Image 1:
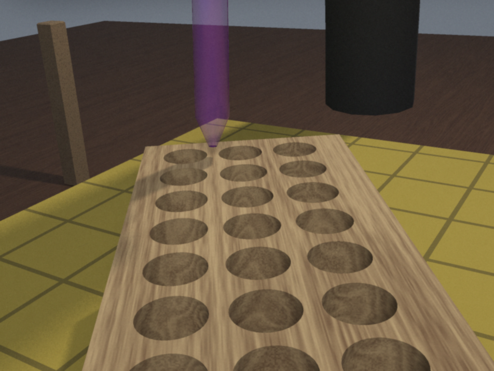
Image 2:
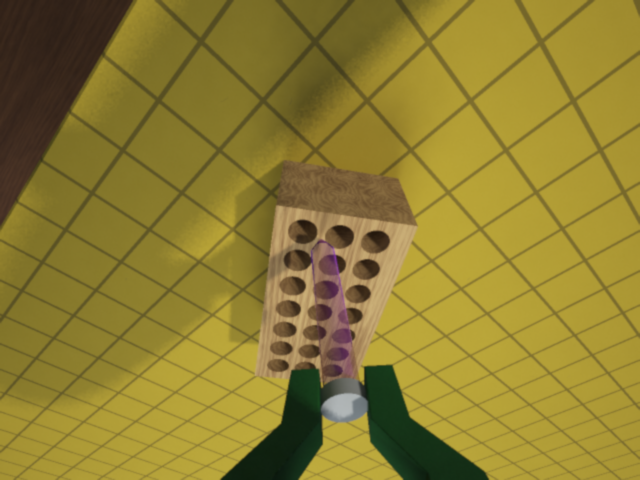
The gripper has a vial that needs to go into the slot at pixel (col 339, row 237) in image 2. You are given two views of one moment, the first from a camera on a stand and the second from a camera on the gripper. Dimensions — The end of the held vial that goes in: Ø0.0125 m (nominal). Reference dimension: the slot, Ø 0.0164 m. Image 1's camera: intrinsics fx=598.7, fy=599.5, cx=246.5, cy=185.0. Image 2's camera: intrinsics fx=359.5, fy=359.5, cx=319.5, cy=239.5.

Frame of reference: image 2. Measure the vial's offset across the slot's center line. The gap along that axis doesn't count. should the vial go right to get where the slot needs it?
yes

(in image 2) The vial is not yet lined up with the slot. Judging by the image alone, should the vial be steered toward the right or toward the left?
Toward the right

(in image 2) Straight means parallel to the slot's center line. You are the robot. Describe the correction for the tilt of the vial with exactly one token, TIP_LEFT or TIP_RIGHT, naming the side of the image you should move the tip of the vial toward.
TIP_RIGHT

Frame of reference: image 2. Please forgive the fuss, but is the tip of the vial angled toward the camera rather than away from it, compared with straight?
No

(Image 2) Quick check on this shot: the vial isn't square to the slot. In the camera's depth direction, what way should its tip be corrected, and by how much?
Toward the camera, 4°

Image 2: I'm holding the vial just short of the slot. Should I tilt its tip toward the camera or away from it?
Toward the camera.
